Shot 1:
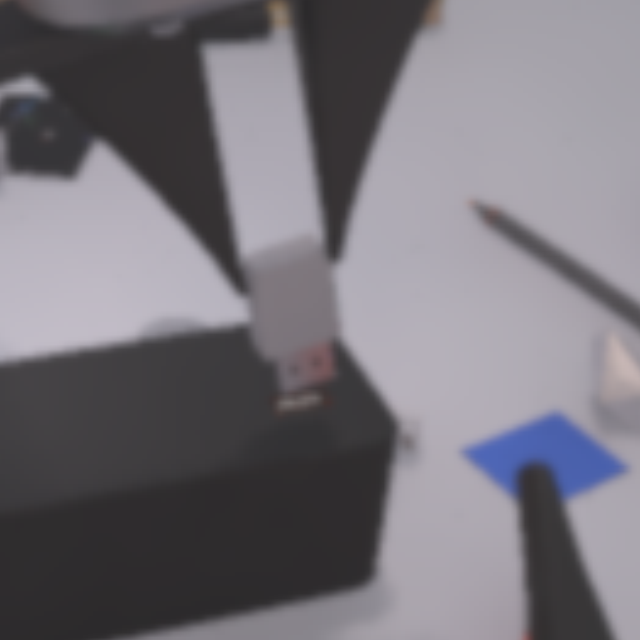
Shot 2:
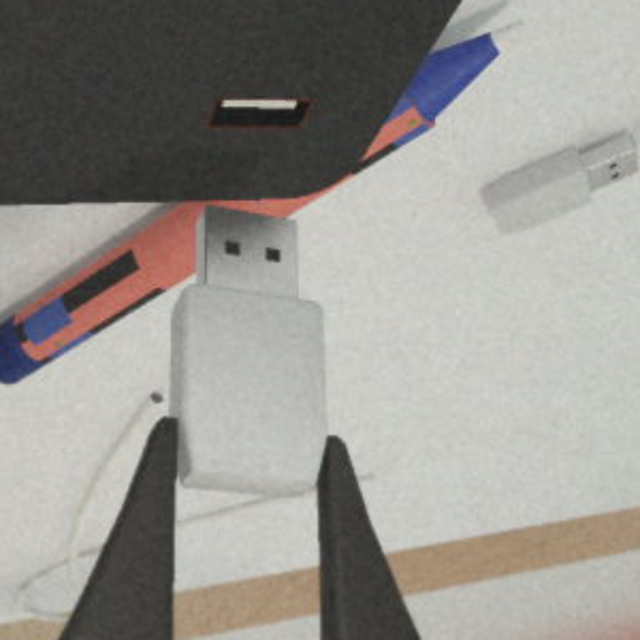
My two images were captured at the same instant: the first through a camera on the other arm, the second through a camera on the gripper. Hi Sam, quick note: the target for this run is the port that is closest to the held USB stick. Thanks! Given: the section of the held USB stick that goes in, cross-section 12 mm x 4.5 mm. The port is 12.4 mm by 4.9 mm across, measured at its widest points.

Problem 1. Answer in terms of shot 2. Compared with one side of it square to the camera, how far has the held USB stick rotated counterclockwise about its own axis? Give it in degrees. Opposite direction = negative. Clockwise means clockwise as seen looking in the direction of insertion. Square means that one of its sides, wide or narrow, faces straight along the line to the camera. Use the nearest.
-18
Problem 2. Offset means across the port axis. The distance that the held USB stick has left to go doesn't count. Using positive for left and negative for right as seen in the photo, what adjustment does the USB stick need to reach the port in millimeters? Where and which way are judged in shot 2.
-5.2 mm
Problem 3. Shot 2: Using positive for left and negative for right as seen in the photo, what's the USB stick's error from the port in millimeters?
+5.2 mm
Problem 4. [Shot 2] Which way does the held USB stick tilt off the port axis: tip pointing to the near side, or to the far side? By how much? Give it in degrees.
3 degrees to the far side
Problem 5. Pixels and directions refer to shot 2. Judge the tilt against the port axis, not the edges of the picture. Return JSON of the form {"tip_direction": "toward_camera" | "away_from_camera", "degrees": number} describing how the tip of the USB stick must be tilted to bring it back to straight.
{"tip_direction": "toward_camera", "degrees": 3}
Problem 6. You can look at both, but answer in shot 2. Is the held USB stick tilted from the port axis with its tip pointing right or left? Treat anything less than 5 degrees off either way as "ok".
Right
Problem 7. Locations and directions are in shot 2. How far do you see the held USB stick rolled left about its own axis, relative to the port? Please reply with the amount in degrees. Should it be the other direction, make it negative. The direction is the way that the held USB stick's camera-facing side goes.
0
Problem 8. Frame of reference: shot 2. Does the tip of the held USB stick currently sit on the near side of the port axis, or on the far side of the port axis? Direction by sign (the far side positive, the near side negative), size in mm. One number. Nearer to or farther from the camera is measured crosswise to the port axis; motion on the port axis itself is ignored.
+4.7
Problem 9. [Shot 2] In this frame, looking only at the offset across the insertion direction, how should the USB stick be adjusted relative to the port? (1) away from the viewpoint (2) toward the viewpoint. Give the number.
2
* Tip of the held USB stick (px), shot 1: (304, 379)
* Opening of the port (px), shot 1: (300, 401)
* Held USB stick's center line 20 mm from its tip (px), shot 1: (293, 308)
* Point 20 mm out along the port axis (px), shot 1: (306, 326)
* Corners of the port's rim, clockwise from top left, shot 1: (270, 399), (321, 390), (330, 402), (278, 411)
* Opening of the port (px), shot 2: (259, 113)
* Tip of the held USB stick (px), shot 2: (247, 220)
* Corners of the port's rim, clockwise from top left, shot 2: (218, 99), (311, 100), (298, 126), (207, 126)
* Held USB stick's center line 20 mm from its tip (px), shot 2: (247, 366)
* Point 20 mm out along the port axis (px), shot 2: (300, 251)
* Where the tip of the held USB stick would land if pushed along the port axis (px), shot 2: (226, 147)
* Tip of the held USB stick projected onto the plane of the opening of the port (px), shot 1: (301, 420)
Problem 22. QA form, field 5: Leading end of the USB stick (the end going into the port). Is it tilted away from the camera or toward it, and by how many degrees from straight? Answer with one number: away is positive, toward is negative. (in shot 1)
9°
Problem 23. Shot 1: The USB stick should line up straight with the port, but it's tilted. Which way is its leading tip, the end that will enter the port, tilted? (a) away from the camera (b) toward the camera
a
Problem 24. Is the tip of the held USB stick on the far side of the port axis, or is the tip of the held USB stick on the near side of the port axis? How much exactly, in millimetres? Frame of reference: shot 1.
7.0 mm to the near side
